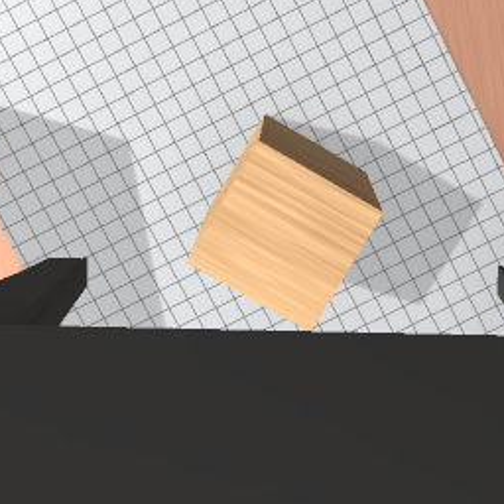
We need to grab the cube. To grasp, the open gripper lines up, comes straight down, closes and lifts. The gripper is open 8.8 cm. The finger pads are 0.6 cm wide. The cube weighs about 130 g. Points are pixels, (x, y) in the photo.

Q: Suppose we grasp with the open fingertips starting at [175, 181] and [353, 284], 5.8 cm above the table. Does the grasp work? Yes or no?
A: Yes
